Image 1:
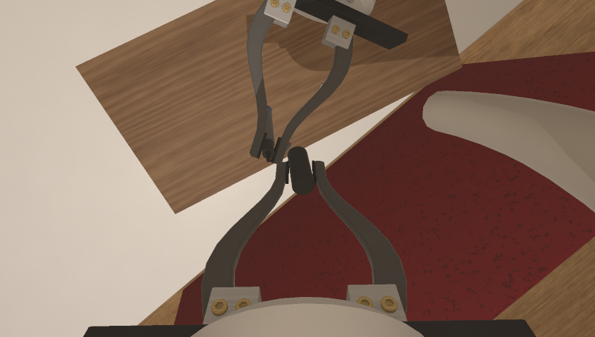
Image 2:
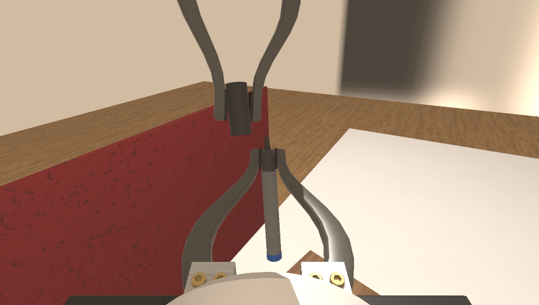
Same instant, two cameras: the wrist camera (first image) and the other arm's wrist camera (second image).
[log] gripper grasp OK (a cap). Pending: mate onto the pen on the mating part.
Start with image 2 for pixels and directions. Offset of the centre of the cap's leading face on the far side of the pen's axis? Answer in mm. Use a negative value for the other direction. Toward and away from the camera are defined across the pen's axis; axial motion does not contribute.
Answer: -10.7

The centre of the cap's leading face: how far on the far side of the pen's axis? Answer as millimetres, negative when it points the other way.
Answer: -10.7

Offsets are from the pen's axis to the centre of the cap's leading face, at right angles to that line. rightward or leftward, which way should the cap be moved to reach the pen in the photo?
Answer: rightward

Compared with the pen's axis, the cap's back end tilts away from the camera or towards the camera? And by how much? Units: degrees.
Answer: 4° away
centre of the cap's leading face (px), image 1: [297, 154]
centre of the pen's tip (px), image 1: [268, 160]
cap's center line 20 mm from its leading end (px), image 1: [301, 173]
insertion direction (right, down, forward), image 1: [-0.10, -0.54, 0.84]
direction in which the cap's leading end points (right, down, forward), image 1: [-0.11, -0.60, 0.80]
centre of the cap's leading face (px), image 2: [241, 135]
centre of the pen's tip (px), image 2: [266, 136]
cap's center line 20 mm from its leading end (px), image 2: [238, 102]
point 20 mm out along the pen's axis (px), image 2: [264, 105]
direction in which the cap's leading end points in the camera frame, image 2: [0.09, 0.99, 0.06]
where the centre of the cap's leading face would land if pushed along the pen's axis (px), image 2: [241, 139]
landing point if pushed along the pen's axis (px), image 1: [296, 152]
